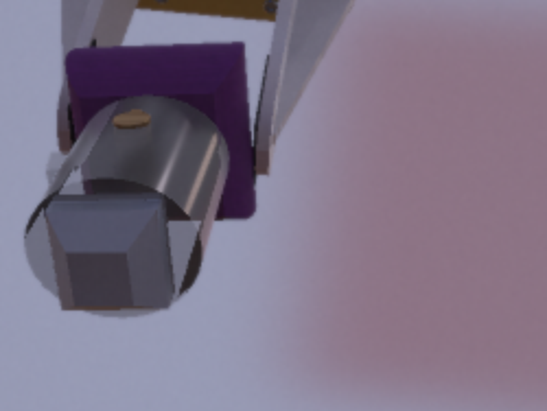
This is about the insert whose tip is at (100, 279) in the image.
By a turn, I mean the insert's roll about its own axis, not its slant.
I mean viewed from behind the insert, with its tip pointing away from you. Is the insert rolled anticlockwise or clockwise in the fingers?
clockwise
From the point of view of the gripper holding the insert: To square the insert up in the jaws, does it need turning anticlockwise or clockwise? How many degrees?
anticlockwise, 8 degrees
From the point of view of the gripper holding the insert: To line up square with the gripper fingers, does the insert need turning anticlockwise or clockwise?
anticlockwise
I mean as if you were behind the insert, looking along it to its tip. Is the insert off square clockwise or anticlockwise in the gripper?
clockwise
